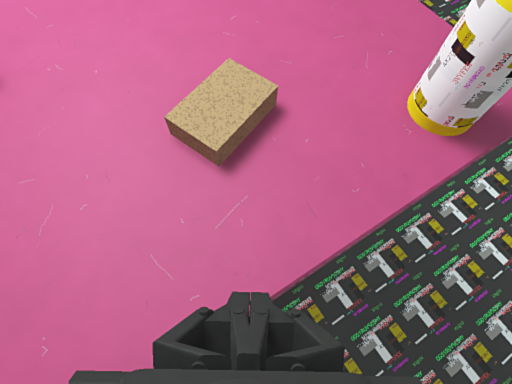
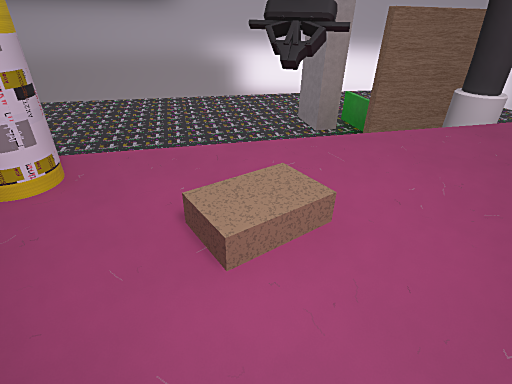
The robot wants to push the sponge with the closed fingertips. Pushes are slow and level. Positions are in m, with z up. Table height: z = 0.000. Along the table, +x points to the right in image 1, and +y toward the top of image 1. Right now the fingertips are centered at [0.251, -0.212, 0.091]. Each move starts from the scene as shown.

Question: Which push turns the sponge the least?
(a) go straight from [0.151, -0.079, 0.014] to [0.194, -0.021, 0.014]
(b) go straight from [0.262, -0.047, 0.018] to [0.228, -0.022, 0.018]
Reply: (b)
